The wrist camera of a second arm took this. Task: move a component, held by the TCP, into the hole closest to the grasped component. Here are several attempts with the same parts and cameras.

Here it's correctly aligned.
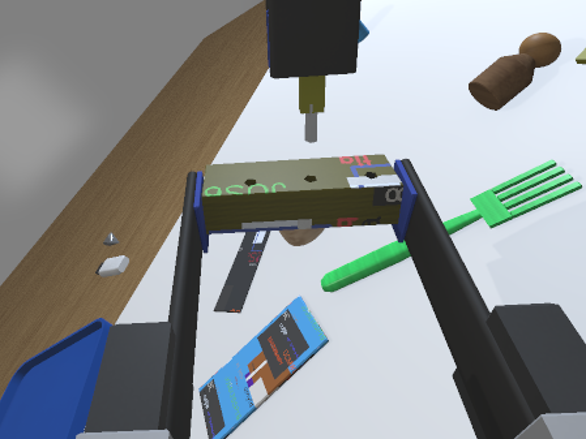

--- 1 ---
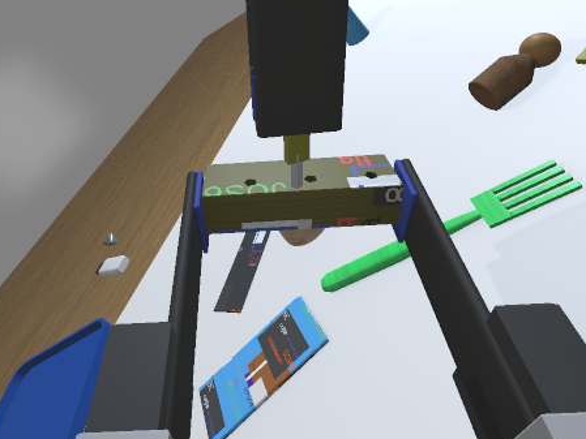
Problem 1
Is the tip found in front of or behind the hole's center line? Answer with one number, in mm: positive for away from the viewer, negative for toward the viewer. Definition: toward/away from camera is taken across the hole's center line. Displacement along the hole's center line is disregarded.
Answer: -5.1
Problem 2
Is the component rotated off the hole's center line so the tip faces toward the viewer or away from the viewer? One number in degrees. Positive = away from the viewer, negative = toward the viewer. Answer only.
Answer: 3.5
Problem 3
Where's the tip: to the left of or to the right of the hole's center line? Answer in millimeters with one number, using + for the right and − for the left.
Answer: -4.6
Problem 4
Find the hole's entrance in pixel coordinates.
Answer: (310, 178)

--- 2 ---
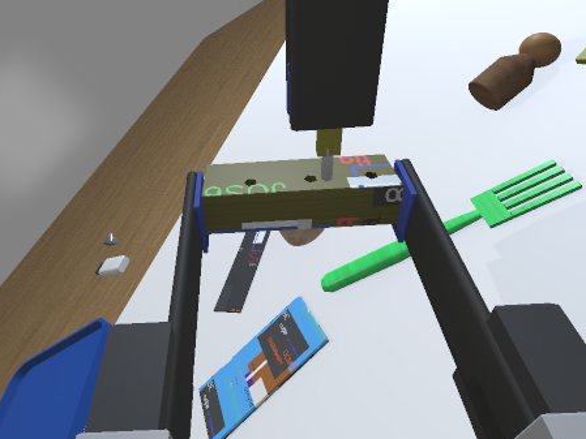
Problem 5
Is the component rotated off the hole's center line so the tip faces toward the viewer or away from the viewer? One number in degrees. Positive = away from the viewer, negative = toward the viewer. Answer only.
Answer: 5.5
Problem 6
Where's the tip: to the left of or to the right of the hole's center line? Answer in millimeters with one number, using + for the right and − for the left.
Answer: 5.3
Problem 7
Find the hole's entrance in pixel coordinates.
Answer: (310, 178)

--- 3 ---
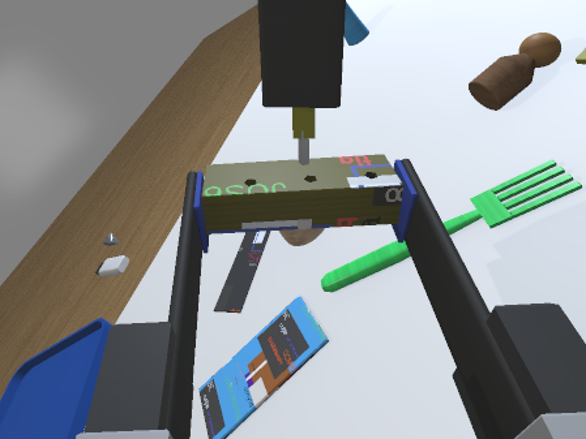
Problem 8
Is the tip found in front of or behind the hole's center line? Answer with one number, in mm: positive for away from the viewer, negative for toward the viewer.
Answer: 6.3
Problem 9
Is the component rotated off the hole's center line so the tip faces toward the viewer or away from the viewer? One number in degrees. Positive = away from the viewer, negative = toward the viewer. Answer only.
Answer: -0.3
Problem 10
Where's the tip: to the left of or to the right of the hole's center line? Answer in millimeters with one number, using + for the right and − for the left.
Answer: -2.2
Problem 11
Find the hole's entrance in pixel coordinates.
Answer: (310, 178)

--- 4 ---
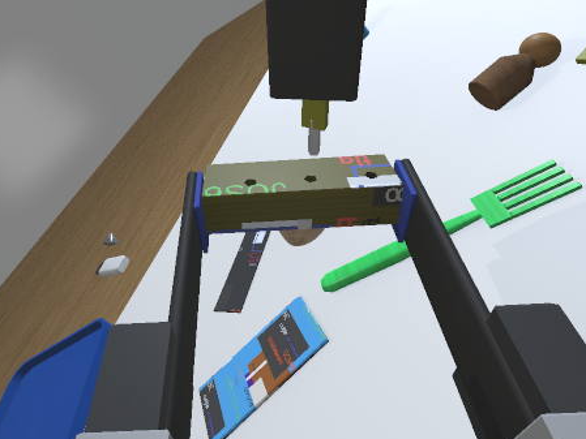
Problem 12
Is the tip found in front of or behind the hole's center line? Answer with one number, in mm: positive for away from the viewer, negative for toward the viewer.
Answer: -0.6
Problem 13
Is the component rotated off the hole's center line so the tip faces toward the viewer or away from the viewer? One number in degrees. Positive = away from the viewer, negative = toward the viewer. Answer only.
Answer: 7.1
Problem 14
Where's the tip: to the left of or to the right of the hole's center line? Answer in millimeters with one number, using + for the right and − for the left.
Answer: 0.9
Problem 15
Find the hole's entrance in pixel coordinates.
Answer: (310, 178)

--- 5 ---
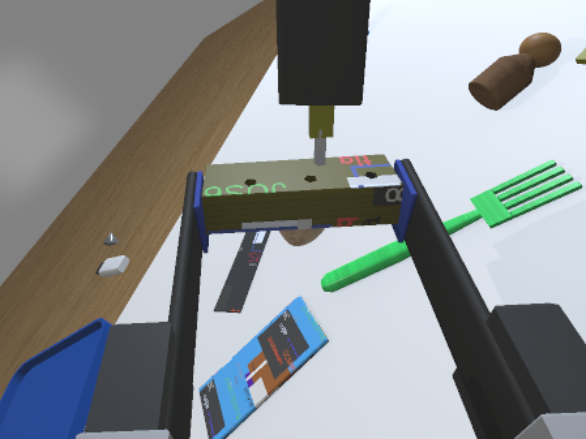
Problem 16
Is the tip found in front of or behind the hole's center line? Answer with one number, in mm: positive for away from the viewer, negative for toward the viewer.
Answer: 1.0
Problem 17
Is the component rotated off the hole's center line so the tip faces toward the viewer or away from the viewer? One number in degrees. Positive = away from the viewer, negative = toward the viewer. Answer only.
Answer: 0.0
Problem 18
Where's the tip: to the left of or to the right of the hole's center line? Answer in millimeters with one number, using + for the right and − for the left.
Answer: 3.0
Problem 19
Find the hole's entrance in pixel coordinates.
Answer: (310, 178)
